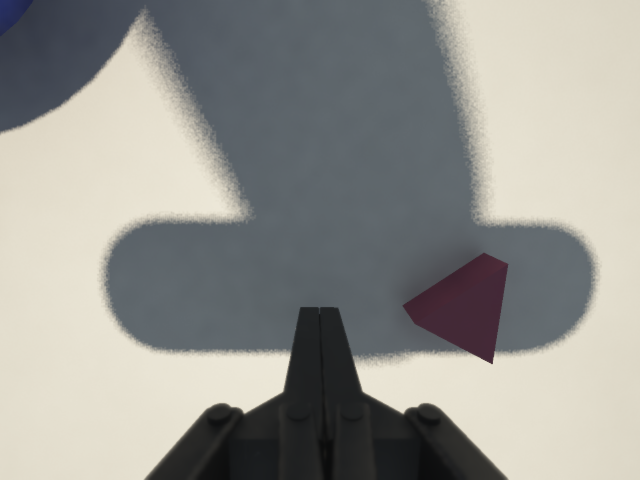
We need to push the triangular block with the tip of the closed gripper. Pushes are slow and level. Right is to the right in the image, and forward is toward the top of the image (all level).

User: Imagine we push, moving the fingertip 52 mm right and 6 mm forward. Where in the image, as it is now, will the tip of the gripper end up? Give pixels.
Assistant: (458, 314)

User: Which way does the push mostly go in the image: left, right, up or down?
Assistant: right

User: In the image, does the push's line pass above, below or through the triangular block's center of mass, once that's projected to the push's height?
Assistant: Through it

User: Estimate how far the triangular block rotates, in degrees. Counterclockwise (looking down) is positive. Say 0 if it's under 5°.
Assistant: 0

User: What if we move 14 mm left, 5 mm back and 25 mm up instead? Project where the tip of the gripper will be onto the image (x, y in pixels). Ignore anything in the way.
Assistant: (273, 386)
